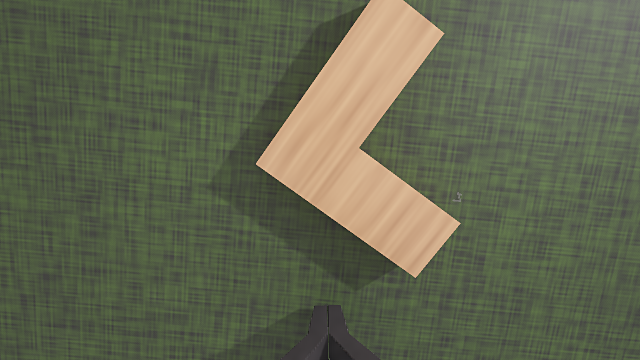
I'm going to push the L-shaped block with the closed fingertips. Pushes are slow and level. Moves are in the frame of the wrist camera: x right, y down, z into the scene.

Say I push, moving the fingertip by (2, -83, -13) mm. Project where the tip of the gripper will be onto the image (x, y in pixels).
(334, 113)

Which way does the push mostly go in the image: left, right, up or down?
up

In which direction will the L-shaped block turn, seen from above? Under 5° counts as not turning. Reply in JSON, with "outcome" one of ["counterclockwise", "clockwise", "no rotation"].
{"outcome": "clockwise"}
